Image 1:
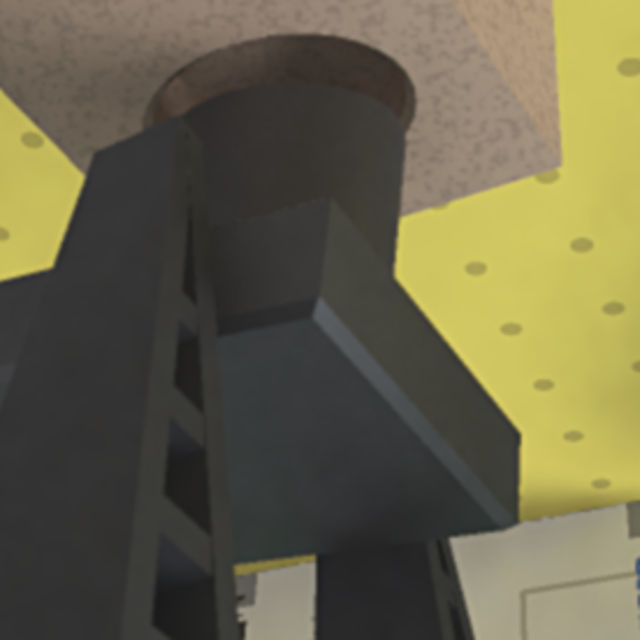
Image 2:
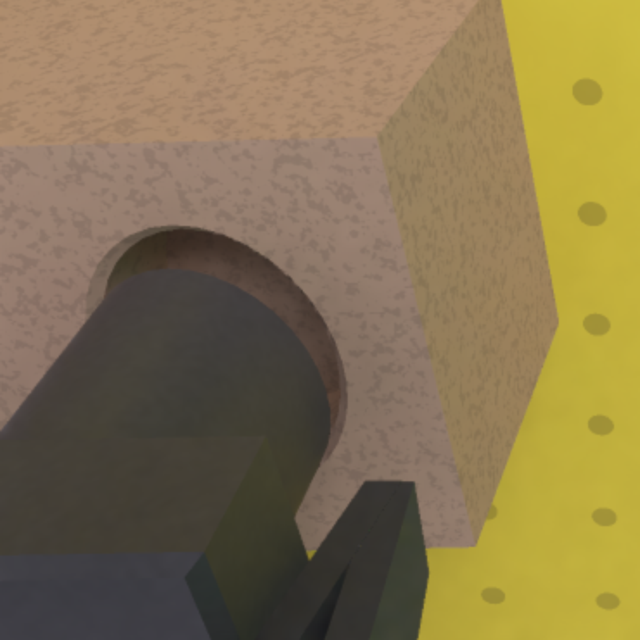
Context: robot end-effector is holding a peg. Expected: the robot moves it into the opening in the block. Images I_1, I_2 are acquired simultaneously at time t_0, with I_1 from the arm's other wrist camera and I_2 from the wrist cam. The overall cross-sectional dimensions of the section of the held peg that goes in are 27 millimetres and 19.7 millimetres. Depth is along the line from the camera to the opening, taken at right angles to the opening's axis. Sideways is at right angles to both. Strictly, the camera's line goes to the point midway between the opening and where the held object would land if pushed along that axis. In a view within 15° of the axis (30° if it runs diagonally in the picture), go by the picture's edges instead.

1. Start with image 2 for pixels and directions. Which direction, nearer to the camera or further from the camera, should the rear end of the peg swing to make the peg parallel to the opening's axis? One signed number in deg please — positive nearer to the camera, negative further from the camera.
+2
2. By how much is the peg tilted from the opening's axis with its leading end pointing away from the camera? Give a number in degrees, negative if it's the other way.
-2
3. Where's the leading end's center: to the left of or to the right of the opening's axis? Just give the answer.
Right
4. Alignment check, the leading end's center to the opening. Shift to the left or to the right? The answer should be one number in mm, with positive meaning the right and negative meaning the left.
-1
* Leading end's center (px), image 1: (278, 152)
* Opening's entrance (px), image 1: (276, 119)
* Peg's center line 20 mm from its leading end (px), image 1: (253, 317)
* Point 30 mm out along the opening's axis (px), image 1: (252, 362)
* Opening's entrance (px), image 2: (218, 364)
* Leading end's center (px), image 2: (213, 390)
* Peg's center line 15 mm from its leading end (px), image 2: (132, 522)
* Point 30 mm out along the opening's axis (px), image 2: (24, 631)
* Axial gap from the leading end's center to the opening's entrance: 4 mm
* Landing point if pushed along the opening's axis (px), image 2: (231, 365)
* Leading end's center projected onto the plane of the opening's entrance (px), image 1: (281, 126)
